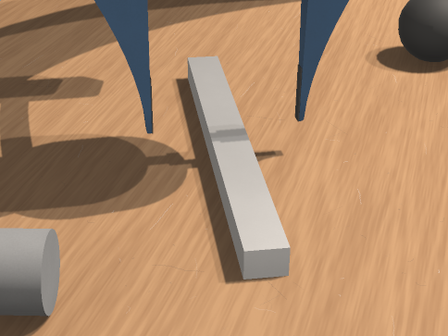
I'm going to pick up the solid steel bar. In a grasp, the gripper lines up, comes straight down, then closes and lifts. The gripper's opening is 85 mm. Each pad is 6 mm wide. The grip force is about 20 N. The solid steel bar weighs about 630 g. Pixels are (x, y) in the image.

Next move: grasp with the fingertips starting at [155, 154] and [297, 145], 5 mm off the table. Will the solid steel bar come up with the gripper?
Yes.
